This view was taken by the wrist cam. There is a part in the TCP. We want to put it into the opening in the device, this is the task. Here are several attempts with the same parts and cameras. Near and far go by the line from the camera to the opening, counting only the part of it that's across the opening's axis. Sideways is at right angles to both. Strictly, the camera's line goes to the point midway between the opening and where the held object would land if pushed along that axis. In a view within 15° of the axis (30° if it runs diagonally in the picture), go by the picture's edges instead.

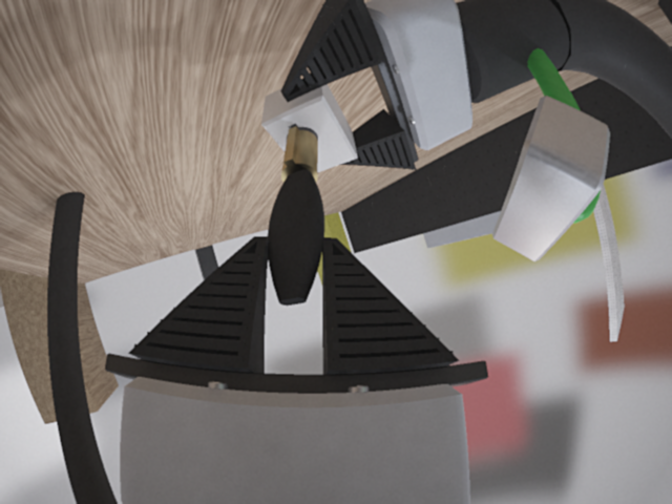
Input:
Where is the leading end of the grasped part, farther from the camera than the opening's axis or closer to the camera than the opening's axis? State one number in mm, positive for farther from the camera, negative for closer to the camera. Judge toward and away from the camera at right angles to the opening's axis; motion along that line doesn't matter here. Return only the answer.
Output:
0
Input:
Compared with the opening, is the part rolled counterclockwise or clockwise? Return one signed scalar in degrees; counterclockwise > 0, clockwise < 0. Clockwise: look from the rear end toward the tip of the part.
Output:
-2
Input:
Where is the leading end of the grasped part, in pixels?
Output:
[302, 142]
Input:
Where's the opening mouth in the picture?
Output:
[302, 139]
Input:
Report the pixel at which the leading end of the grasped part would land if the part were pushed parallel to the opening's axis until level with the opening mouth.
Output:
[302, 139]

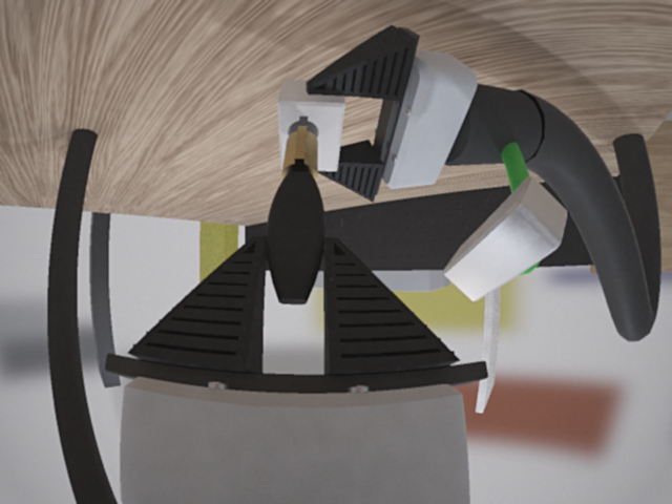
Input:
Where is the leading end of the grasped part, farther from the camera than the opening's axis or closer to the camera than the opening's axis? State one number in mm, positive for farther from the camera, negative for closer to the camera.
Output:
0
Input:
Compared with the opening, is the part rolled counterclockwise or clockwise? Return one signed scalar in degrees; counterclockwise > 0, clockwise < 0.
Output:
0
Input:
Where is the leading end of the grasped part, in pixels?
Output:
[302, 142]
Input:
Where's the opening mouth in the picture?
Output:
[303, 133]
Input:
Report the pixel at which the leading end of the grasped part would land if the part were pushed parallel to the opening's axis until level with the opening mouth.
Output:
[303, 133]

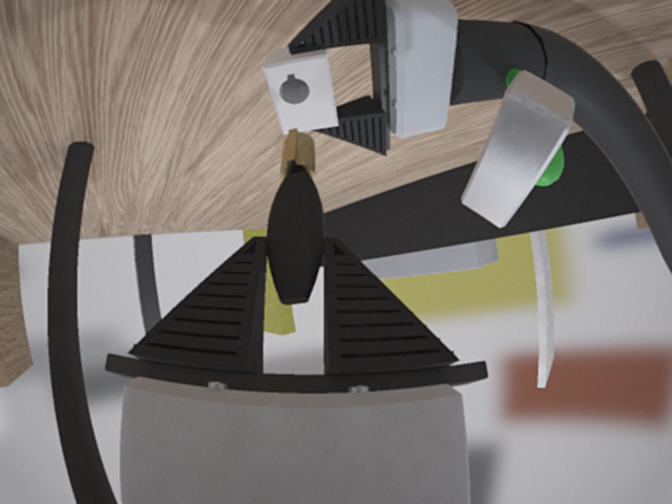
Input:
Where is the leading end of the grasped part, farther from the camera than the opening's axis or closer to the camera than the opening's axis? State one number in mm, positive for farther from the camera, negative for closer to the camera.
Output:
17
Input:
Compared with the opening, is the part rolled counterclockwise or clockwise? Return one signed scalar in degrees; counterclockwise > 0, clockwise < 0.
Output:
5
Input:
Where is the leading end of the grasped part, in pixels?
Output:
[299, 144]
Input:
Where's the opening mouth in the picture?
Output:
[294, 91]
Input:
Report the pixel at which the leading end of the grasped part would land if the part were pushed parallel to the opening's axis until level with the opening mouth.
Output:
[300, 118]

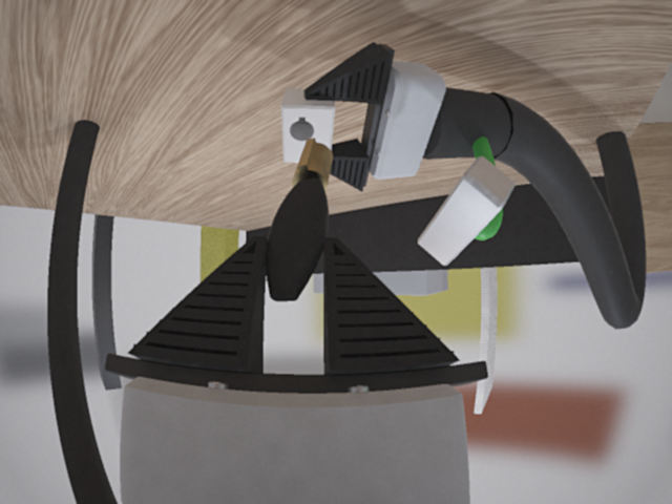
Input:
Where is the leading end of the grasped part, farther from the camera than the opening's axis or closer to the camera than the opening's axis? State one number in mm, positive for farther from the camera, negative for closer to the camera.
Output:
-11
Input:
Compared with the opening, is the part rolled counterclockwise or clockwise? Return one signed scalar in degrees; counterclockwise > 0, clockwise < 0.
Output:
20
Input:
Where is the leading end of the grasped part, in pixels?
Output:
[317, 155]
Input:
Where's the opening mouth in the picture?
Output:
[301, 130]
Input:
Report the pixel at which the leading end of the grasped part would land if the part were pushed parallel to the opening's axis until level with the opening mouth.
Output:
[318, 116]

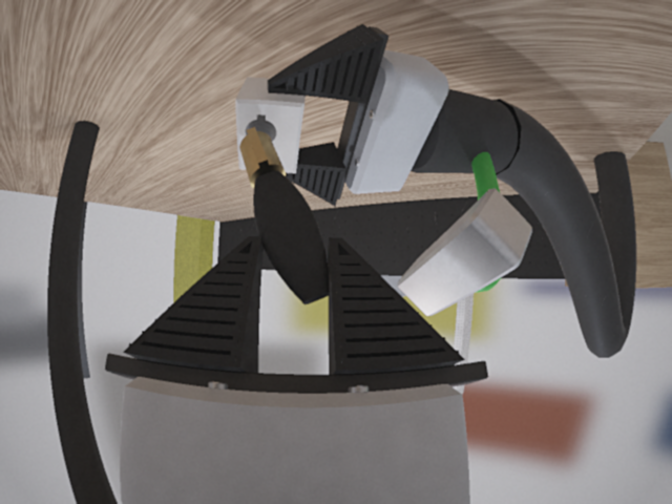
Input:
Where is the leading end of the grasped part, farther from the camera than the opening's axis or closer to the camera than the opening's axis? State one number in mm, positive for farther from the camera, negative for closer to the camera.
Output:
2
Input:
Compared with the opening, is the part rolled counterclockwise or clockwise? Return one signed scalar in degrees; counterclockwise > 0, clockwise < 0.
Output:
13
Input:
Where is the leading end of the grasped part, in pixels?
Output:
[255, 144]
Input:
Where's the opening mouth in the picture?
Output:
[260, 132]
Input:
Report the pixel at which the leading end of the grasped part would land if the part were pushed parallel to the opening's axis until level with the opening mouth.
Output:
[258, 134]

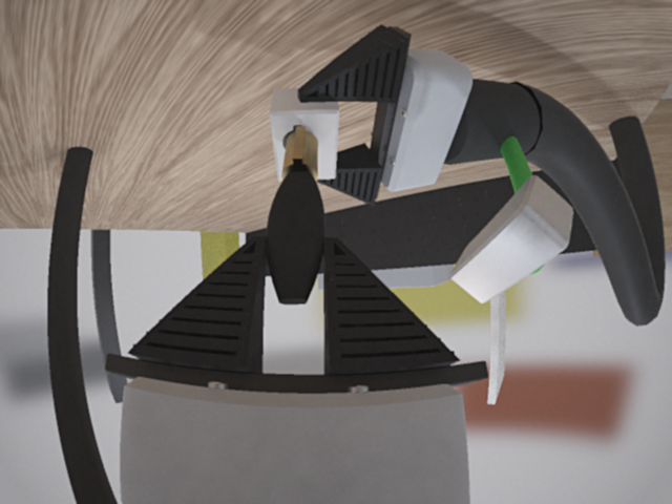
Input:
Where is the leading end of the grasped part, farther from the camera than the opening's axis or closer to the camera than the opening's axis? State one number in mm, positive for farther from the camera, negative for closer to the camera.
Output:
-1
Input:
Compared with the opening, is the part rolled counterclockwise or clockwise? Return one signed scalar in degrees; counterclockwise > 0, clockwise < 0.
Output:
2
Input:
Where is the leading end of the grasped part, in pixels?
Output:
[302, 142]
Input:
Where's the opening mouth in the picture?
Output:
[298, 142]
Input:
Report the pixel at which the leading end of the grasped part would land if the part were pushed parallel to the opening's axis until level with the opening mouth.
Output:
[302, 140]

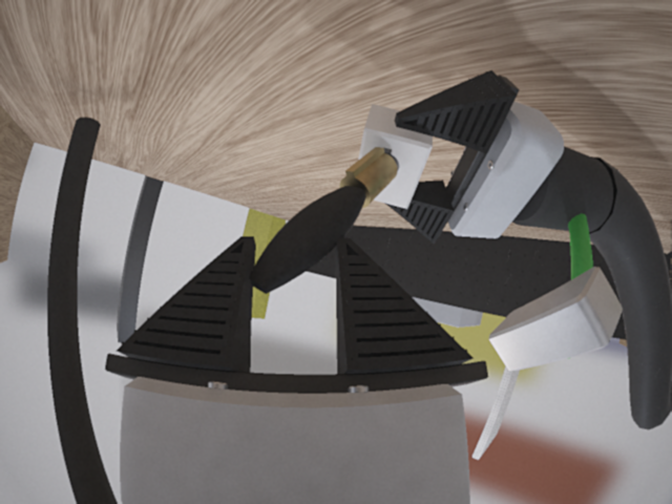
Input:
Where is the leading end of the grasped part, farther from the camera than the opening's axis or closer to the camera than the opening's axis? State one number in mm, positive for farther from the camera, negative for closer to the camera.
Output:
-3
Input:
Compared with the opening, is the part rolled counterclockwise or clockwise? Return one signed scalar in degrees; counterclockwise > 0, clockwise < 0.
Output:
25
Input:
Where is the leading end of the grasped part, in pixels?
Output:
[383, 166]
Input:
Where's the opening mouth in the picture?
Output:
[383, 165]
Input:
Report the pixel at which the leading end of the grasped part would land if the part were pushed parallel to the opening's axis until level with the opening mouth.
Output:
[384, 161]

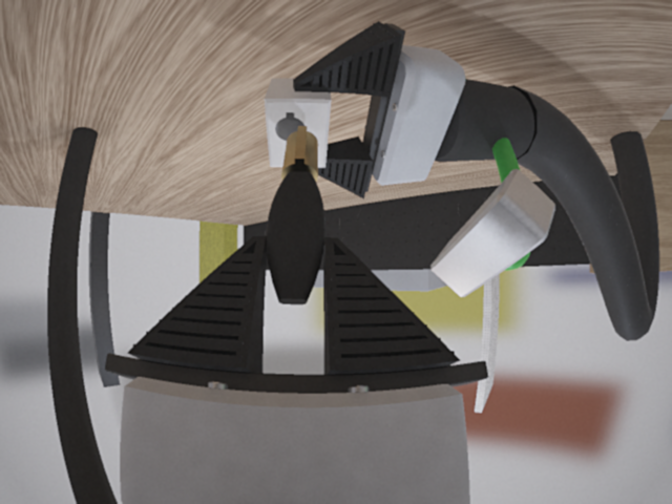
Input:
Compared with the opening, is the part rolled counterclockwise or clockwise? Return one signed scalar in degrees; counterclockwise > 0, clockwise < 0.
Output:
0
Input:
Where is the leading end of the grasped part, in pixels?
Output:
[302, 142]
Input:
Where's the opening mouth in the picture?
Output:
[290, 129]
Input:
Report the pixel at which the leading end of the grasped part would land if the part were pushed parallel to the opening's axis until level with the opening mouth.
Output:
[303, 130]
